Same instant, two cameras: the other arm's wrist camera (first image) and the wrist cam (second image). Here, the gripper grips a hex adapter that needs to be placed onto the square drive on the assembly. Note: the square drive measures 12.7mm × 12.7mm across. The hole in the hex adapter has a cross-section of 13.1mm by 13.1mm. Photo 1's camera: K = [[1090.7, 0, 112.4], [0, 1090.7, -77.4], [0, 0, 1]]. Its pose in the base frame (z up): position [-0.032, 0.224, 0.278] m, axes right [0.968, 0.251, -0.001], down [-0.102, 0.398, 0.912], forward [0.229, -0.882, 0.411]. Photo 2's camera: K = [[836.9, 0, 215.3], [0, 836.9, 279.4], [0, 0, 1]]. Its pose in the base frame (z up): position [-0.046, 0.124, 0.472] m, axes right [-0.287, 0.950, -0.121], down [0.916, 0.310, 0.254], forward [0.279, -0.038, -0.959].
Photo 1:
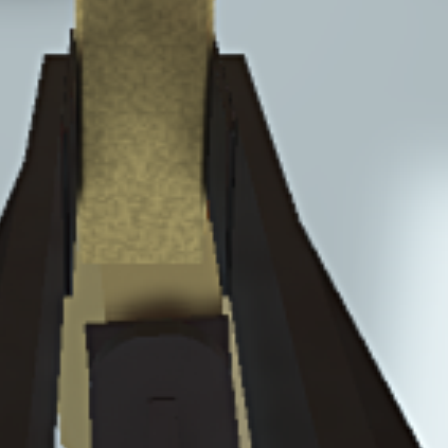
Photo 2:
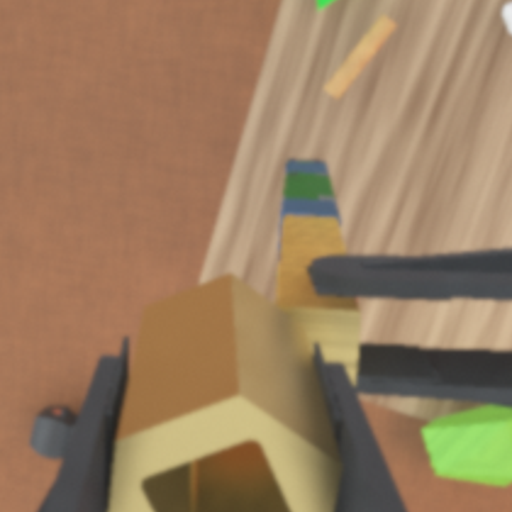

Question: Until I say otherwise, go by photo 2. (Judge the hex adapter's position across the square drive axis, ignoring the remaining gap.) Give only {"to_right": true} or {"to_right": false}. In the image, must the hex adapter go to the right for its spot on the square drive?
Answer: {"to_right": true}

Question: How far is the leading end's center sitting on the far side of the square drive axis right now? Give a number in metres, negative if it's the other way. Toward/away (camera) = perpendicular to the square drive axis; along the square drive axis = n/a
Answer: 0.0016

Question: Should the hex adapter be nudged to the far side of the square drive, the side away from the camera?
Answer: No

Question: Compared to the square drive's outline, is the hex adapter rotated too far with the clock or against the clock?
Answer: against

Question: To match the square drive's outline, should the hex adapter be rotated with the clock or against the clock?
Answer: with

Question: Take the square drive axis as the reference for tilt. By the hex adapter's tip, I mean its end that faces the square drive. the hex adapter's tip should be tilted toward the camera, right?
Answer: no

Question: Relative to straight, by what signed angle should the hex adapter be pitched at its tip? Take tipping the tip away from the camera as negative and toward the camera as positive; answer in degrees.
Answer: -4°

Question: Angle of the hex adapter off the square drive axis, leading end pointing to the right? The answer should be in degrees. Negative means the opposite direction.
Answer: -6

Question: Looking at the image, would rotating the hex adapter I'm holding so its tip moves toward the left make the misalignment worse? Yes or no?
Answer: Yes

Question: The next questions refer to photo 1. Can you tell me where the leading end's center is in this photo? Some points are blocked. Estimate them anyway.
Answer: [145, 171]

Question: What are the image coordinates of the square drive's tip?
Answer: [140, 223]

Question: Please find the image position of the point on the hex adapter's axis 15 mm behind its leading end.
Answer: [153, 280]

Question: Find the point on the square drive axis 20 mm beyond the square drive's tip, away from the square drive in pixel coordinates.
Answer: [138, 368]

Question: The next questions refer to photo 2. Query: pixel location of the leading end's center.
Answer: [218, 357]

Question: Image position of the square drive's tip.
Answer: [314, 349]

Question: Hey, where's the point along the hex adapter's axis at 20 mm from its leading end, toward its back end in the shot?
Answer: [219, 425]

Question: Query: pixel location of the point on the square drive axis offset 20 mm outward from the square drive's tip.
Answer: [317, 404]

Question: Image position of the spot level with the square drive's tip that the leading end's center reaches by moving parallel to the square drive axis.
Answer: [220, 349]

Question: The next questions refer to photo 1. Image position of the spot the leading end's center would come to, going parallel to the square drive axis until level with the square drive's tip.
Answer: [145, 147]
